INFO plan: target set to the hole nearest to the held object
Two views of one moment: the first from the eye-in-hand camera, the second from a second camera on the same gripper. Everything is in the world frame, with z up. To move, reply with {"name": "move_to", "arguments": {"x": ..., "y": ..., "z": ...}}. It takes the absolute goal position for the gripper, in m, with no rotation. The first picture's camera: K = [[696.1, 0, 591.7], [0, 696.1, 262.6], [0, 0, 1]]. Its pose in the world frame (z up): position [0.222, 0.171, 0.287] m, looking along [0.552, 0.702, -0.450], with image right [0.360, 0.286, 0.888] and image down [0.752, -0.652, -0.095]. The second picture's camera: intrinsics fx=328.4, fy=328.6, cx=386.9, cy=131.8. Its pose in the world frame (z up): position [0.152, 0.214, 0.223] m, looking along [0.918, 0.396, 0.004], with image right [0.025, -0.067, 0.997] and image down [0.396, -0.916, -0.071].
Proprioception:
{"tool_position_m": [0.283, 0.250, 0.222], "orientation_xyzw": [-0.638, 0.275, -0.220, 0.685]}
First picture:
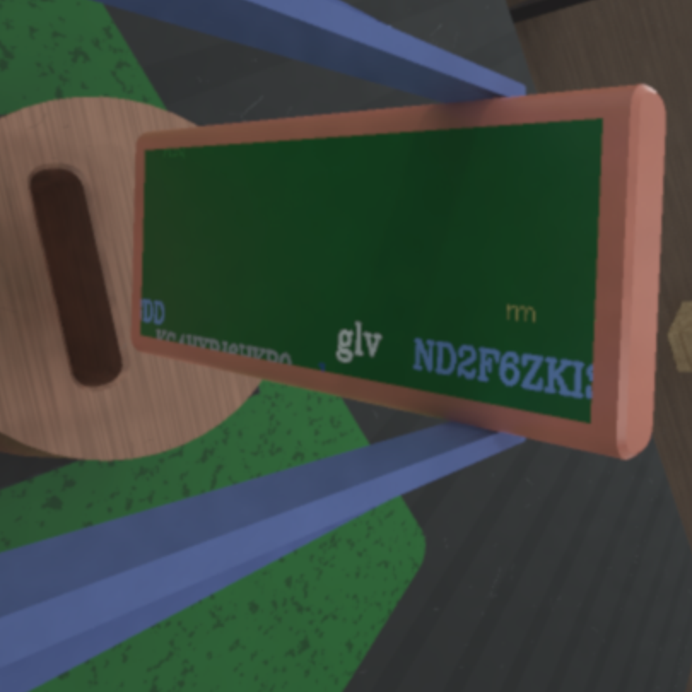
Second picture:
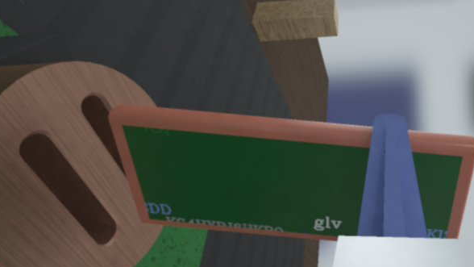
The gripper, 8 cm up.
{"name": "move_to", "arguments": {"x": 0.283, "y": 0.250, "z": 0.302}}
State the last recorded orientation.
[-0.638, 0.275, -0.220, 0.685]
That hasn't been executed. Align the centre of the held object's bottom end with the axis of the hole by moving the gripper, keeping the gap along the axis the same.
{"name": "move_to", "arguments": {"x": 0.284, "y": 0.241, "z": 0.222}}
